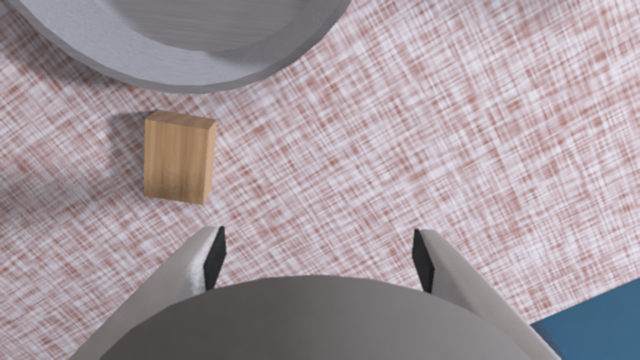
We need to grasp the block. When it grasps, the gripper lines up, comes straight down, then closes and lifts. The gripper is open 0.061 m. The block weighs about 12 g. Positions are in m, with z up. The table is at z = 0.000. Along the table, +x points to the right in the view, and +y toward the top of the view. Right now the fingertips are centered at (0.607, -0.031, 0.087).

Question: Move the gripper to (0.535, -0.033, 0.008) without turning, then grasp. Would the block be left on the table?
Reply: No

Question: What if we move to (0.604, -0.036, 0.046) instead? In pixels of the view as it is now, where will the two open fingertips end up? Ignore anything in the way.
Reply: (238, 198) and (384, 200)

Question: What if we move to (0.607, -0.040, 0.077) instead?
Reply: (233, 244) and (405, 246)

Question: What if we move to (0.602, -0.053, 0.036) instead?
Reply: (241, 221) and (375, 223)

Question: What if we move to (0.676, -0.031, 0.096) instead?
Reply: (441, 254) and (639, 257)
